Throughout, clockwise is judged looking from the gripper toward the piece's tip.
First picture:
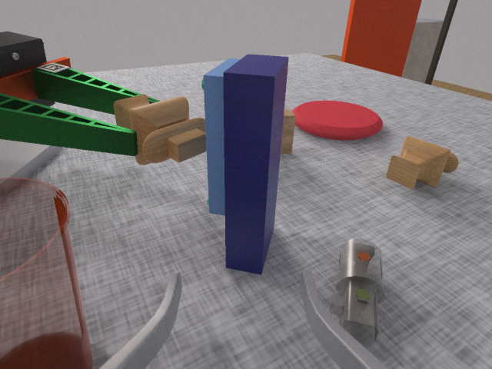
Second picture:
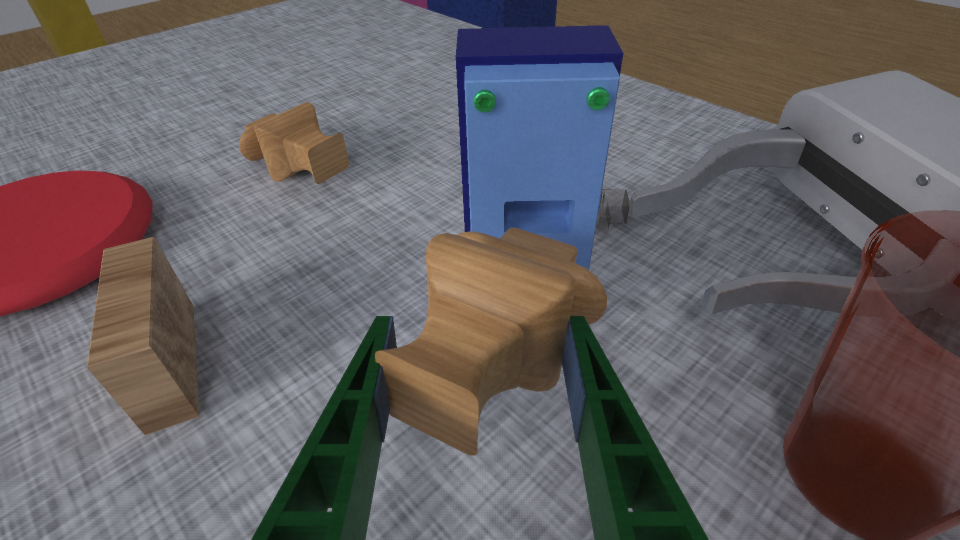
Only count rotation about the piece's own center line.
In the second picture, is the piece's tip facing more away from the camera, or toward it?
Away
